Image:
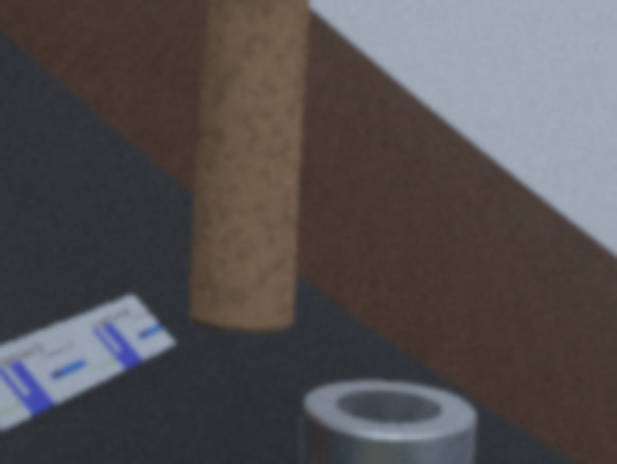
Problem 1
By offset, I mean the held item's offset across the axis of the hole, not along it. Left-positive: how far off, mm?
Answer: 17.1 mm

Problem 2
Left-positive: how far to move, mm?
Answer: -17.1 mm

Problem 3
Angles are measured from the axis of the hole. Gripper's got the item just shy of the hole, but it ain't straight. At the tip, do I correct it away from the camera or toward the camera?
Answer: Away

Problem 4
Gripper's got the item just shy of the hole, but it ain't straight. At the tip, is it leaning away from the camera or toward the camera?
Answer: Toward

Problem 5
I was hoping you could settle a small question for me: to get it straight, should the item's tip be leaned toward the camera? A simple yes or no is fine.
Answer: No
